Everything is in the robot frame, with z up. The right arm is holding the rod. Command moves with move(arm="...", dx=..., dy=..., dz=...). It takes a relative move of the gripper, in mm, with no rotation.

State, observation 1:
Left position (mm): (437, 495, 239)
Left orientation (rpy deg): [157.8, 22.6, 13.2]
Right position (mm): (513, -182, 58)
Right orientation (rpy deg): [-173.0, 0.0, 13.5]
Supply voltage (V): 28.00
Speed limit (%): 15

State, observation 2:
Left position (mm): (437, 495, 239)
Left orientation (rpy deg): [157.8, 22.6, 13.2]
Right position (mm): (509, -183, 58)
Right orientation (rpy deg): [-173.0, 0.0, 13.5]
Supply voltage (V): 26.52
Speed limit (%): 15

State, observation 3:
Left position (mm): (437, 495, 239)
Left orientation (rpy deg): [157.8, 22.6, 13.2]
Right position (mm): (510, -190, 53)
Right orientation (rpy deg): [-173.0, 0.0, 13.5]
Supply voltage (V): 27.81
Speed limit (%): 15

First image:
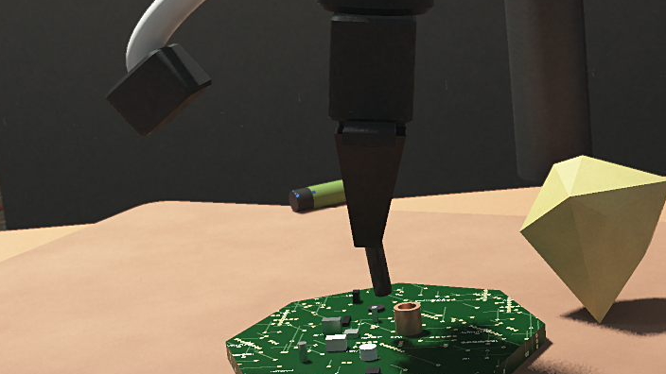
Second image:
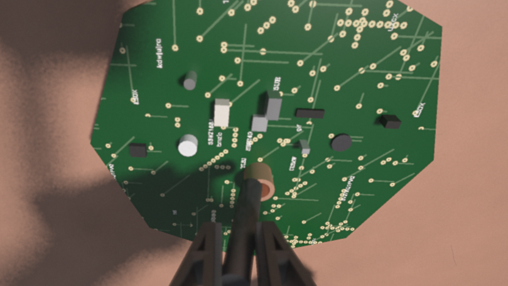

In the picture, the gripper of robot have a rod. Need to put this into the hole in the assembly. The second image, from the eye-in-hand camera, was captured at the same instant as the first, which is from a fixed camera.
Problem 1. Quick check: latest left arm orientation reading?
[157.8, 22.6, 13.2]
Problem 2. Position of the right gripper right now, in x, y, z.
(510, -190, 53)
